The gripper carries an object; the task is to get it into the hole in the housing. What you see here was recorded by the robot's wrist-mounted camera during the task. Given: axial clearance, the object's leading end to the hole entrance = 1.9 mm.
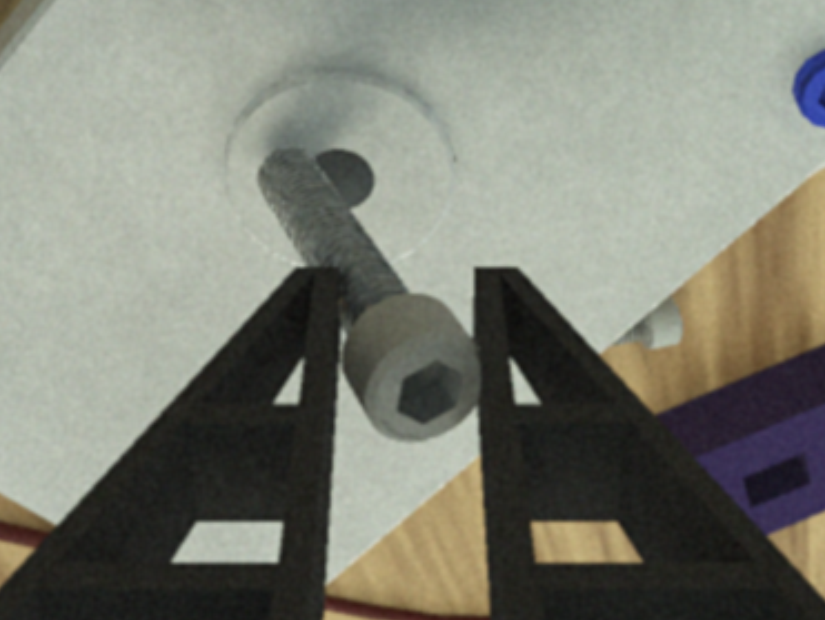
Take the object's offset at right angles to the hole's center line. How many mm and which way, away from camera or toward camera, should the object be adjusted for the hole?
1.2 mm away from the camera.
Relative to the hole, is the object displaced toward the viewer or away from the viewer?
Toward the viewer
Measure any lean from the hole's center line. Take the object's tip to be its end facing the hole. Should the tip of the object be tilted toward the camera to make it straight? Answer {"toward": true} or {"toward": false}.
{"toward": true}
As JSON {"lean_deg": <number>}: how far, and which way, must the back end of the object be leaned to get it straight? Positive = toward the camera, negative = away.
{"lean_deg": -7}
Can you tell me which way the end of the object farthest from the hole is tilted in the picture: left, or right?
Right
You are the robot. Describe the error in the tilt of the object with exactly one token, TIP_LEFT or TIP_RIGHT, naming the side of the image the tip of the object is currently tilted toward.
TIP_LEFT
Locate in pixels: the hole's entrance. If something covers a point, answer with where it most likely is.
(338, 180)
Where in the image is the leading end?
(286, 173)
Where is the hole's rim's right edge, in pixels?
(374, 184)
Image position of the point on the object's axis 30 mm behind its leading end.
(428, 391)
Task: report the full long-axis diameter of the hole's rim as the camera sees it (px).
72 px
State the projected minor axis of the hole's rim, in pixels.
61 px
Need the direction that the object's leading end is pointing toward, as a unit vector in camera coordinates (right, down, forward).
[-0.36, -0.40, 0.84]
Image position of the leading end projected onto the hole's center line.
(337, 192)
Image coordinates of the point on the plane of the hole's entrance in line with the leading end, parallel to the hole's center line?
(288, 161)
